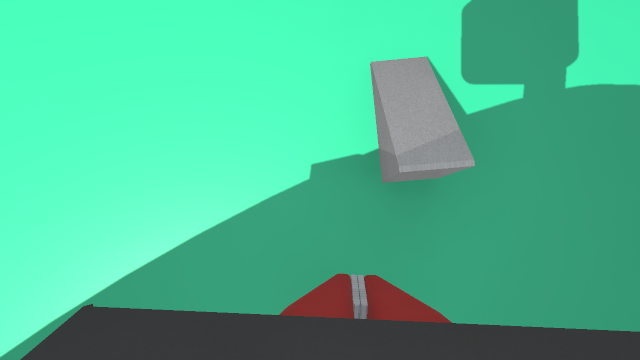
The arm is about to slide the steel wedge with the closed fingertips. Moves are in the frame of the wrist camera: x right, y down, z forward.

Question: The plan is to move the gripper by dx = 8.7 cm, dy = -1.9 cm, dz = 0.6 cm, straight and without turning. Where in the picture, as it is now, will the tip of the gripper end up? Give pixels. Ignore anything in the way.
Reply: (585, 230)

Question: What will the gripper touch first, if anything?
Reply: Nothing
